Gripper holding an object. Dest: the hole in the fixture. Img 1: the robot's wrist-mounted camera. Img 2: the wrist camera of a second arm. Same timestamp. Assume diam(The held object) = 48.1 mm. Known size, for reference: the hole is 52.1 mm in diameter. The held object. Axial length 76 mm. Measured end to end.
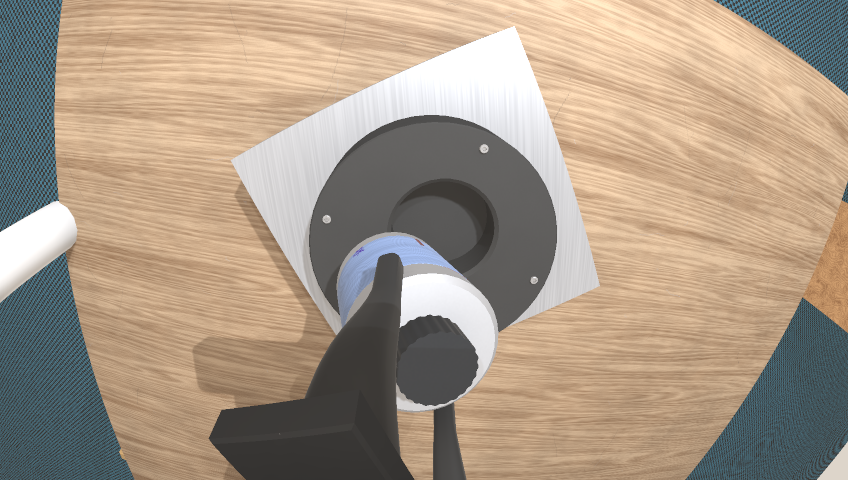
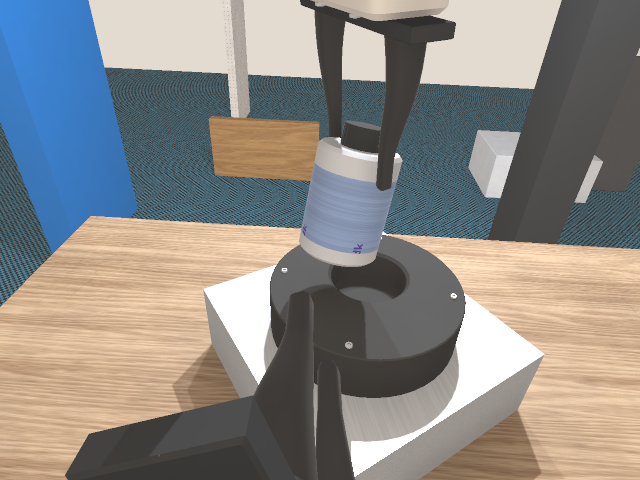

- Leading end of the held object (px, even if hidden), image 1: (391, 284)
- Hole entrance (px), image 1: (443, 233)
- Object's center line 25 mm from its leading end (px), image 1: (402, 305)
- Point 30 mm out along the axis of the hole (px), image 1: (450, 259)
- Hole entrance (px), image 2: (368, 274)
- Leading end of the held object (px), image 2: (336, 249)
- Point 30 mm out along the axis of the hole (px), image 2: (373, 238)
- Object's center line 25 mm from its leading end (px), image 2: (345, 212)
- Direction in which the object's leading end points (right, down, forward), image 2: [-0.20, 0.90, 0.38]
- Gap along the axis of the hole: 30.4 mm
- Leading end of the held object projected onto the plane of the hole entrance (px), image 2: (334, 287)
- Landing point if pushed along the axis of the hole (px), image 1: (391, 255)
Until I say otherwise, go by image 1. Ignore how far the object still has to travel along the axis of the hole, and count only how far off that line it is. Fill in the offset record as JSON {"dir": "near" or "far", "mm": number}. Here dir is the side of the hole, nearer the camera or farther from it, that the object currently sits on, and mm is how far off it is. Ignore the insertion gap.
{"dir": "far", "mm": 9.1}
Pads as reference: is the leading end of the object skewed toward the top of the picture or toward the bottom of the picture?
Down
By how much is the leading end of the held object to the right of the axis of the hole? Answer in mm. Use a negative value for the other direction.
-26.9
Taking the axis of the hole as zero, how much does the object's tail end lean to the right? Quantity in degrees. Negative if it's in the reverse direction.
12
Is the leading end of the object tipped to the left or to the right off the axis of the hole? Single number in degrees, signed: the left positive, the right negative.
12
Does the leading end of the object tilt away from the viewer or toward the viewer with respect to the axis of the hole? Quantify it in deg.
Away, 9 deg
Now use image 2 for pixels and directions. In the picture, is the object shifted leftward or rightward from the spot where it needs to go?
It's shifted leftward.
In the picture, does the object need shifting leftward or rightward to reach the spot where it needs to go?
It needs shifting rightward.
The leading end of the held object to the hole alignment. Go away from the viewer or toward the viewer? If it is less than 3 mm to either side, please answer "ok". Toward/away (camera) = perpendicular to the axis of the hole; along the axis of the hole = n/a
Away
